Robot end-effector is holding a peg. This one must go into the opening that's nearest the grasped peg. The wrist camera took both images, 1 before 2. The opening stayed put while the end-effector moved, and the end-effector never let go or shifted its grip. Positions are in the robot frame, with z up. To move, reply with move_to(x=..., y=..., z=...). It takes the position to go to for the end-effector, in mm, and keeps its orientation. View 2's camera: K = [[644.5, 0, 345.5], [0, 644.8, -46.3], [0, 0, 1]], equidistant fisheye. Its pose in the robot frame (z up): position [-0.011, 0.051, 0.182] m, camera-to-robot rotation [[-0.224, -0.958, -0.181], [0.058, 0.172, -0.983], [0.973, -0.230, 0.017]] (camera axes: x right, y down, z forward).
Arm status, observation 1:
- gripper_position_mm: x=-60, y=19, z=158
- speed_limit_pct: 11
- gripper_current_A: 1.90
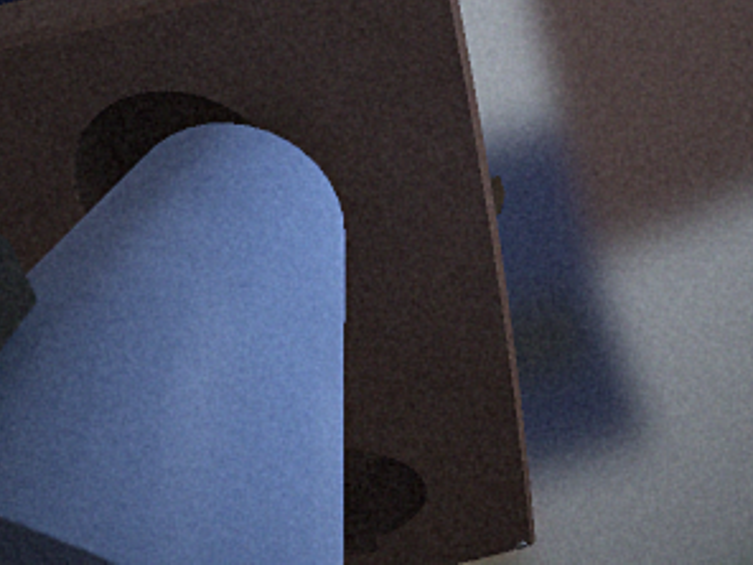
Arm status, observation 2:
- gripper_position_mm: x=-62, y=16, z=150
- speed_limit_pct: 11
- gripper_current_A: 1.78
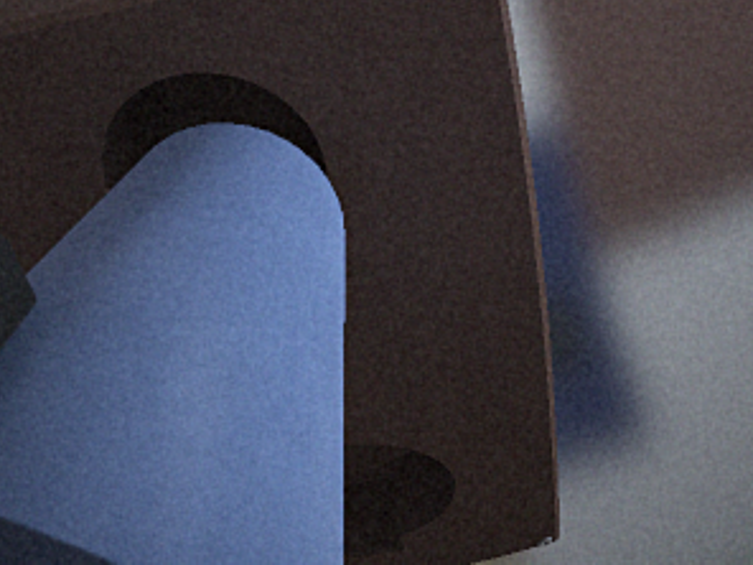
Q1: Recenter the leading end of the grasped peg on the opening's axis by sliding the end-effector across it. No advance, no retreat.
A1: move_to(x=-56, y=16, z=147)
